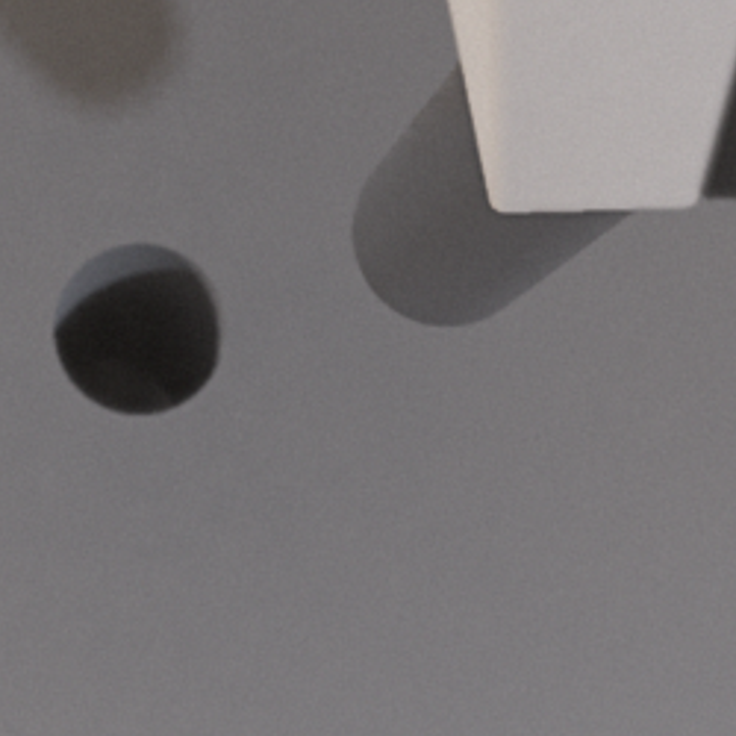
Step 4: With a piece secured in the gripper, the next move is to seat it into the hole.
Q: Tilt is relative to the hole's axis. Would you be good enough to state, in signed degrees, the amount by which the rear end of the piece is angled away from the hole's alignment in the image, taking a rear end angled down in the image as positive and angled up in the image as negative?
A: +3°
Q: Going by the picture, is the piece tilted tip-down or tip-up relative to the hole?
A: tip-up
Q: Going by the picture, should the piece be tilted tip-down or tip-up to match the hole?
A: tip-down
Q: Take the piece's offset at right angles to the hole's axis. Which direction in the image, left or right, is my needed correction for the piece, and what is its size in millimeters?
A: Left, 13.8 mm
